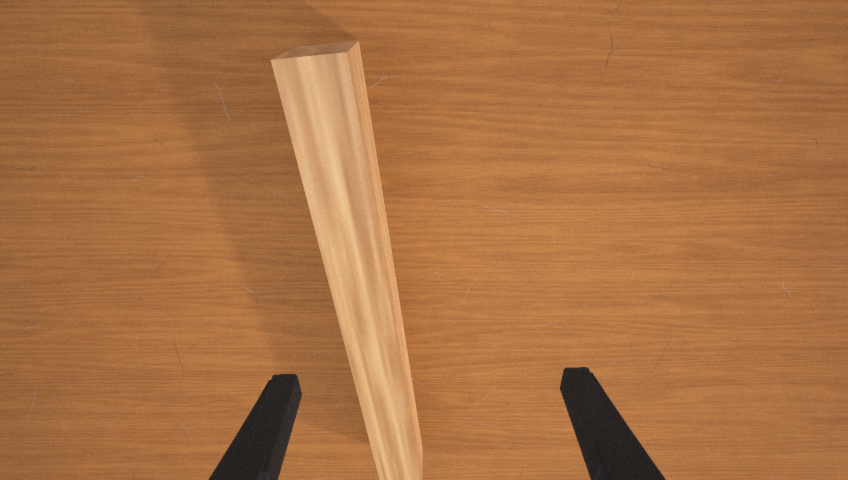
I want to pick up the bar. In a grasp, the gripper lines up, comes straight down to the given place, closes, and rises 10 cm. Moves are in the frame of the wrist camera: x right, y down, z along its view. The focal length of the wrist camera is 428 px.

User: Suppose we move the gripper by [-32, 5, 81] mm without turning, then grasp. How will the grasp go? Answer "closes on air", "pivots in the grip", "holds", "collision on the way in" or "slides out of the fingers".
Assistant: holds

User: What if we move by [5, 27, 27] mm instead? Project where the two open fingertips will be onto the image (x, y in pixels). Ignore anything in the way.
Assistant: [341, 442] and [550, 437]

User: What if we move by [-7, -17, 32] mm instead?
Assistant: [306, 299] and [506, 294]

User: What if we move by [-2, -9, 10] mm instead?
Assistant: [304, 339] and [541, 334]
